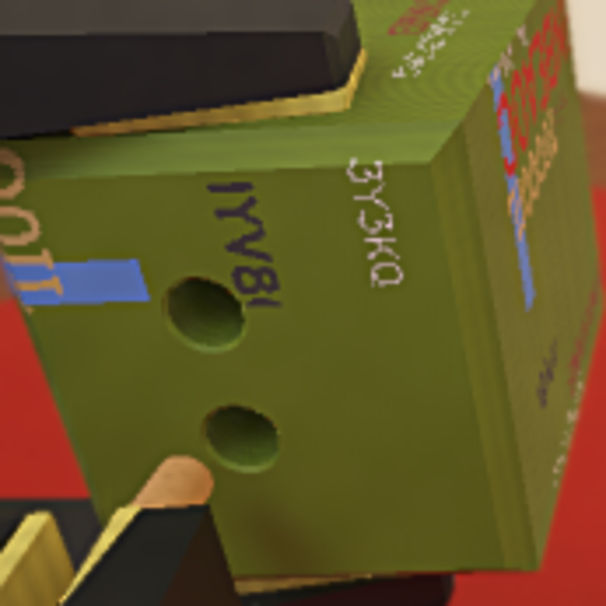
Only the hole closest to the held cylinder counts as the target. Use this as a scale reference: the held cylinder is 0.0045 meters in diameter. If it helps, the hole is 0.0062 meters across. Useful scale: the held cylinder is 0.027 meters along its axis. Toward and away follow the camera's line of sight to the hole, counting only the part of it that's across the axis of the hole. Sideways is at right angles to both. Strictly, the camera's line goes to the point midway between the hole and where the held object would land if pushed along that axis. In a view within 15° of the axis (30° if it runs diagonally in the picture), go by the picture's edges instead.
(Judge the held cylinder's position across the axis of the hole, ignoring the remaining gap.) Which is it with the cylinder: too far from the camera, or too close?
Too far from the camera, 1.5 mm.
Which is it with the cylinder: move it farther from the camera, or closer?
Move it closer to the camera, 1.5 mm.
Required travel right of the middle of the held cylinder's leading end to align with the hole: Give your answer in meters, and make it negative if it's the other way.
0.0020
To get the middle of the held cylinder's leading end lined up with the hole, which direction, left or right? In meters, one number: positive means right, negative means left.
0.0020
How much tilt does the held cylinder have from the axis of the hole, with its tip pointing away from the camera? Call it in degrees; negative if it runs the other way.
4
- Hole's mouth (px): (241, 439)
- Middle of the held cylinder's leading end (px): (185, 479)
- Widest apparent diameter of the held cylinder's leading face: 57 px
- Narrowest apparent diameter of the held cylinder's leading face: 44 px
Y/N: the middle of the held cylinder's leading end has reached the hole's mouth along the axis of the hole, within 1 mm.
No
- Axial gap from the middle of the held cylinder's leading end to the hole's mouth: 0.0060 m
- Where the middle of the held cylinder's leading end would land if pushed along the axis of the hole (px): (213, 439)
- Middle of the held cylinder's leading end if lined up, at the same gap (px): (214, 480)
